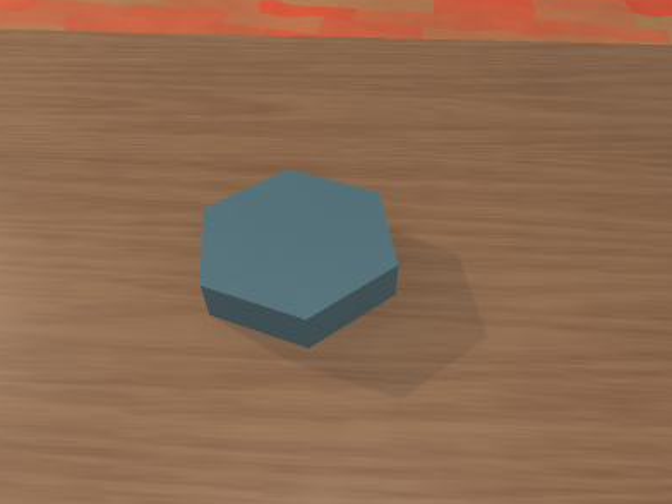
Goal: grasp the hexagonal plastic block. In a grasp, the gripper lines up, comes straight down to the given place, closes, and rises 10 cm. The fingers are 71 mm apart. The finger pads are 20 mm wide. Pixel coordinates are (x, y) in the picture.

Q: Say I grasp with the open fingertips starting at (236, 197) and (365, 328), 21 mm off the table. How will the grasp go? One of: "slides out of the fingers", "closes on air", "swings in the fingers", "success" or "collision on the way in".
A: closes on air
